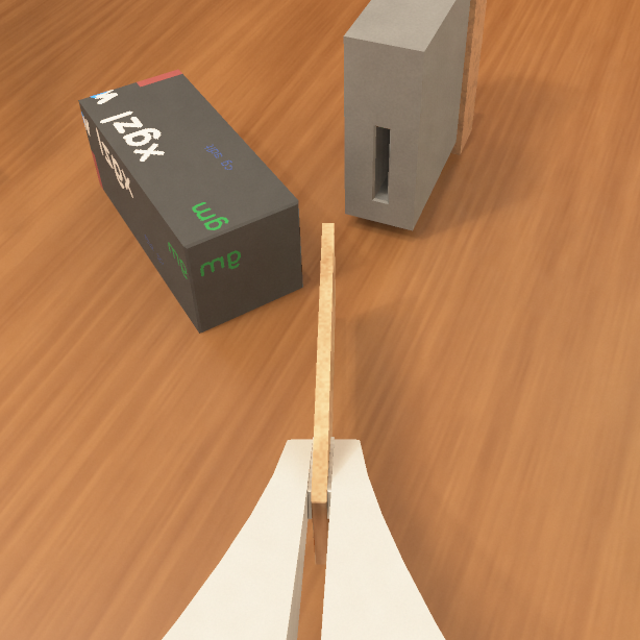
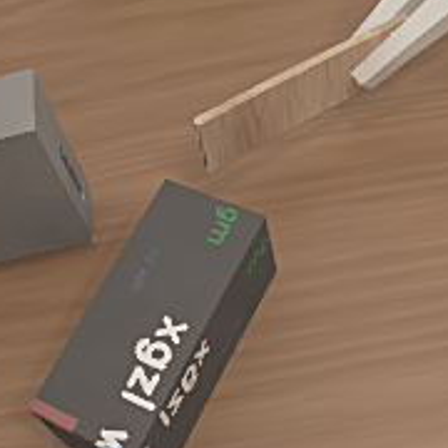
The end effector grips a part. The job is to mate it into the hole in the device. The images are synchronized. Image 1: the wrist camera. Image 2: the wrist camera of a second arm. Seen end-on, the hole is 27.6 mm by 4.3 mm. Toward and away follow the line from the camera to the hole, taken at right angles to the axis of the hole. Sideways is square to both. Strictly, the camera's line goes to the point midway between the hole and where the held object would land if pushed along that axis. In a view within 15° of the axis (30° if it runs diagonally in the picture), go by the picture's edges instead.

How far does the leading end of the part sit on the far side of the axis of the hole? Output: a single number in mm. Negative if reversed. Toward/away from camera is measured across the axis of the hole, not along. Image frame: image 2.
0.4

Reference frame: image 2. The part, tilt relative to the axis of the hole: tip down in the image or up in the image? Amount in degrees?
16.0° down

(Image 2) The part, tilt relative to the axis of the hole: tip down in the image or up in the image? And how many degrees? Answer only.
16.0° down

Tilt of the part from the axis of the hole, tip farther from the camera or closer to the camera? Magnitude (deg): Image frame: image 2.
13.2° closer

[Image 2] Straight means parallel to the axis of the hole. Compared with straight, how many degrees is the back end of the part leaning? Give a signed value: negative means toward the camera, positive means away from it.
+13.2°
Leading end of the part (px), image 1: (329, 258)
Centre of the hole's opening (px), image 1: (381, 166)
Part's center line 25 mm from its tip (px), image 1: (327, 329)
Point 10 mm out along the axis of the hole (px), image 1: (370, 185)
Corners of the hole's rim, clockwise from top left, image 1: (375, 127), (389, 130), (386, 202), (373, 199)
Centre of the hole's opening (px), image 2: (73, 174)
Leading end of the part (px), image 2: (201, 146)
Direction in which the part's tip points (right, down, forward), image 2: [-0.84, 0.50, -0.22]
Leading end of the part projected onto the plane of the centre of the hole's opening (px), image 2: (73, 175)
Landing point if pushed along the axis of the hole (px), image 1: (381, 167)

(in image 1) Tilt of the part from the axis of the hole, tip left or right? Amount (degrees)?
19.4° left

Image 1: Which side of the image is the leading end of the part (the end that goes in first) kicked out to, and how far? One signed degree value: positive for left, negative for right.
19.4°

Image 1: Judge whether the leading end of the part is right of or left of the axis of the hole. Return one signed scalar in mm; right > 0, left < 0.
0.2

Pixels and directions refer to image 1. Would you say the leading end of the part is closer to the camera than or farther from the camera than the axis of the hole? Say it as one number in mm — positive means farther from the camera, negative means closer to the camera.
0.4
